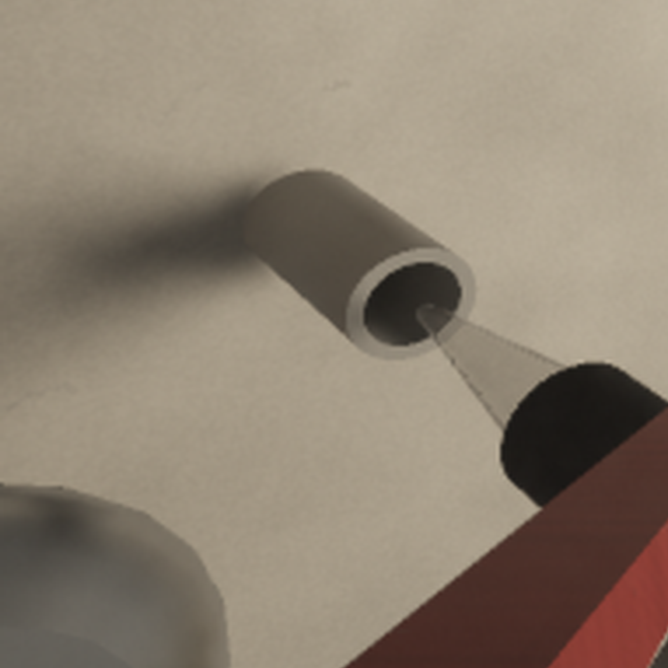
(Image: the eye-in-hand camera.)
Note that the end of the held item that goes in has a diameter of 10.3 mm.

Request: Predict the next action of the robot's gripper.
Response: It's lined up and straight, so guide it straight in.
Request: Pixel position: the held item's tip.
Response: (425, 311)
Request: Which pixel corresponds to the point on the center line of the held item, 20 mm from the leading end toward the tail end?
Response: (492, 364)
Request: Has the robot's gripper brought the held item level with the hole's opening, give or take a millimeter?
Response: no
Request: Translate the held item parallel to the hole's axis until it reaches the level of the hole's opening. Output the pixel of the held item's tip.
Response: (414, 302)
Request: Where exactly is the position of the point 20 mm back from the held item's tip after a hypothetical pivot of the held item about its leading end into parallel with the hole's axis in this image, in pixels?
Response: (491, 363)
